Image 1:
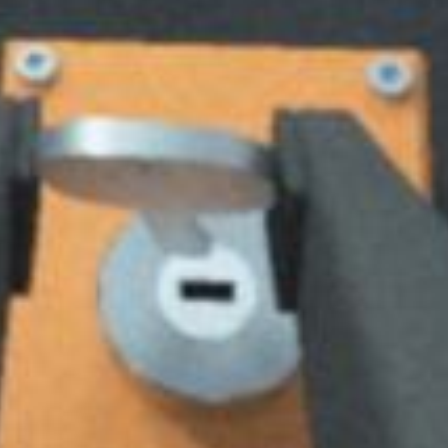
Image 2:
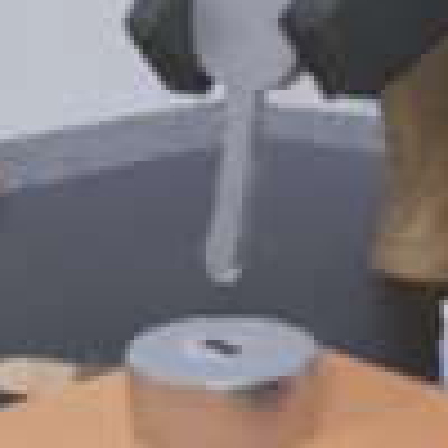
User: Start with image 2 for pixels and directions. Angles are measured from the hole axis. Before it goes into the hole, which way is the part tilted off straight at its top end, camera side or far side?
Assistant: Far side
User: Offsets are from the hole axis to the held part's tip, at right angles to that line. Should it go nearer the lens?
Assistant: No
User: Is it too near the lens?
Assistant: Yes
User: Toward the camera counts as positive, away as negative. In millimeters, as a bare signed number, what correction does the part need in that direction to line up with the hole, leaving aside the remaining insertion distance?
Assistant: -3
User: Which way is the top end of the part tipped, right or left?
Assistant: It's tipped right.
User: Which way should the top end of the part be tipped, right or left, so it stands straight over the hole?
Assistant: It should be tipped left.
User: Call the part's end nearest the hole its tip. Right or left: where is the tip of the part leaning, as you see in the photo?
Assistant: left
